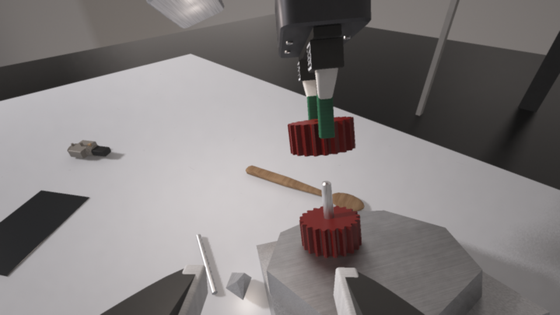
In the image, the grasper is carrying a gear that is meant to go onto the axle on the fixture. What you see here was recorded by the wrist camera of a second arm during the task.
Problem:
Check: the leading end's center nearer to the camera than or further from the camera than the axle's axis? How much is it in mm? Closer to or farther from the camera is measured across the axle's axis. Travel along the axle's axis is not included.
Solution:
Can't tell exactly from this view: somewhere between 10.0 mm nearer and 2.0 mm further. A closer look or another angle would help.
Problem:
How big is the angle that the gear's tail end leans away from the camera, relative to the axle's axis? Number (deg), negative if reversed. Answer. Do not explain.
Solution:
-0.1
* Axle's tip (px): (325, 181)
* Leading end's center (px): (322, 149)
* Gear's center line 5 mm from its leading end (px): (322, 143)
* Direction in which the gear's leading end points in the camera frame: [0.12, 0.97, 0.19]
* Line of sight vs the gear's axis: 79.6 degrees
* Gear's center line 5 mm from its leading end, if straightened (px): (322, 143)
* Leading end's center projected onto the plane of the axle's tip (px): (325, 183)
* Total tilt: 0.1 degrees
